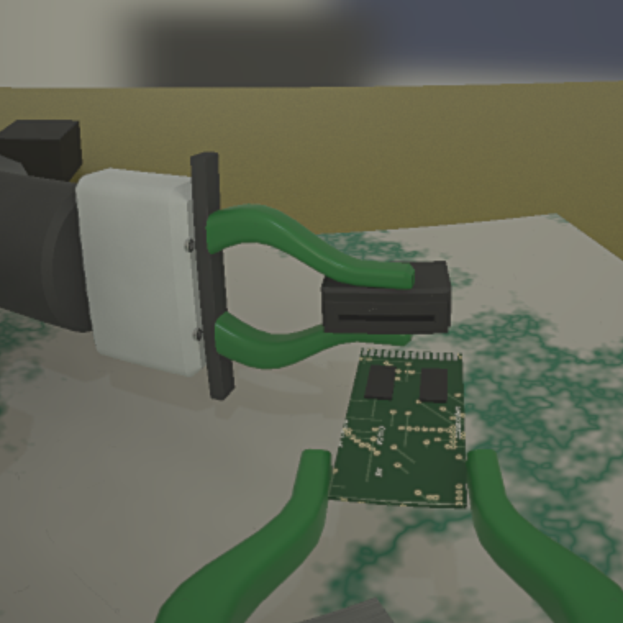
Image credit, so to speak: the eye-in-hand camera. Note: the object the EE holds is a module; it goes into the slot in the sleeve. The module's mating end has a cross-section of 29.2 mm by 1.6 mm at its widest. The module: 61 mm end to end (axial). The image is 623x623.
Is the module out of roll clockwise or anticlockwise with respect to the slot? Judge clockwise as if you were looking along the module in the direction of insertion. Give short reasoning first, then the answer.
Across its tip, its midline runs from (361, 349) to (462, 355)
Matched to the slot, that would run from (361, 350) to (462, 353)
So it's rolled about 2° clockwise
Answer: Clockwise
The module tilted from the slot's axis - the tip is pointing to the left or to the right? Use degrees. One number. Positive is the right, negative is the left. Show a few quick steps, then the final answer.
Tip at (411, 352)
50 mm back along its center line: (400, 469)
If it were straight, that would be at (416, 454)
The difference has a component of 15.7 px to the left
At about 4.54 px/mm, that's 15.7 / 4.54 = 3.5 mm
Its back end leans asin(3.5 / 50) = 4° that way, so its tip points to the right
Answer: 4
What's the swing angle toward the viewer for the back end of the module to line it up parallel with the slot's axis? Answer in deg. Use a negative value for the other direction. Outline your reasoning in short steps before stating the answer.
Tip at (411, 352)
50 mm back along its center line: (400, 469)
If it were straight, that would be at (416, 454)
The difference has a component of 15.5 px away from the viewer
At about 3.31 px/mm, that's 15.5 / 3.31 = 4.7 mm
Its back end leans asin(4.7 / 50) = 5° that way, so its tip points toward the viewer
Answer: 5
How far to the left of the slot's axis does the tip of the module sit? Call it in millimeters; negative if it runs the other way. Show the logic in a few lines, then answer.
Tip at (411, 352), slot at (385, 318)
Gap along the axis ≈ 14.4 mm
Pushed straight in, it lands at (411, 331)
Its miss has a component of 25.2 px to the right
Scale that way ≈ 3.22 px/mm
Offset = 25.2 / 3.22 = 7.8 mm
Answer: -7.8
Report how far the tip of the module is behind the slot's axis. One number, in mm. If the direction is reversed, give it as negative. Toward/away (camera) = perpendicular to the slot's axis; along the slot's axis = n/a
4.5
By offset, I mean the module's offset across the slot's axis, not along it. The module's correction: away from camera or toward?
Toward the camera.
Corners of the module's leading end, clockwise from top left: (361, 347), (462, 352), (462, 357), (361, 351)
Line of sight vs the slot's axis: 25 degrees
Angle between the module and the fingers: 7 degrees
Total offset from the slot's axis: 9.1 mm
